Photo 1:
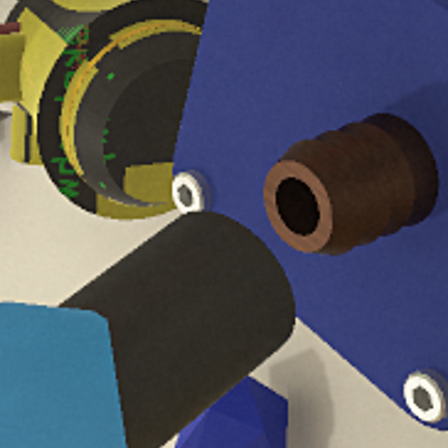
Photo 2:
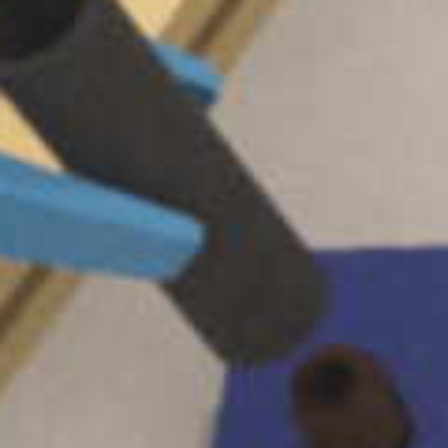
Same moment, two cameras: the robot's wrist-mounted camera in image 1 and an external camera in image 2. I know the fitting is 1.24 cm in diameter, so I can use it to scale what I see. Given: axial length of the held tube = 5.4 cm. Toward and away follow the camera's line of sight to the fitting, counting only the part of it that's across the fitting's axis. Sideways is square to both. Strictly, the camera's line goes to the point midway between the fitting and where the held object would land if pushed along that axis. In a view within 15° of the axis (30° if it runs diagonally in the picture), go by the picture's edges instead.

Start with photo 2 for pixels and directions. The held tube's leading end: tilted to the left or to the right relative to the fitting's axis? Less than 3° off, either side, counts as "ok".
Right
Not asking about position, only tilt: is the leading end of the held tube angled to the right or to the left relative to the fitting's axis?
Right
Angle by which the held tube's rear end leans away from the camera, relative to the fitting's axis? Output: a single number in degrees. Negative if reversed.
12
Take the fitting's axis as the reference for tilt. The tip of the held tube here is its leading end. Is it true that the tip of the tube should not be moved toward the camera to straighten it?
Yes
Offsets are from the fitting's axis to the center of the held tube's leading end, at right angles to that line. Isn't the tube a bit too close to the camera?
No
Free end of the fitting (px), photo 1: (297, 206)
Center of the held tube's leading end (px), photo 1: (229, 281)
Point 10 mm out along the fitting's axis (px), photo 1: (223, 234)
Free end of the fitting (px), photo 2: (330, 380)
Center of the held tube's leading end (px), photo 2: (269, 312)
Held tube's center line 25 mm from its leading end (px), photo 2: (165, 181)
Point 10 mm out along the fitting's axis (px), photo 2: (305, 337)
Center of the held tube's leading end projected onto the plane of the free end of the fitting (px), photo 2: (300, 364)
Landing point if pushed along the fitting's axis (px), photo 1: (319, 245)
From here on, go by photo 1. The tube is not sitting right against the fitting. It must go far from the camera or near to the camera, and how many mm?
Far from the camera, by 1 mm.
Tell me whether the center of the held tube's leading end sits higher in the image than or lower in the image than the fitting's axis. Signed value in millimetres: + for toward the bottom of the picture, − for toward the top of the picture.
4
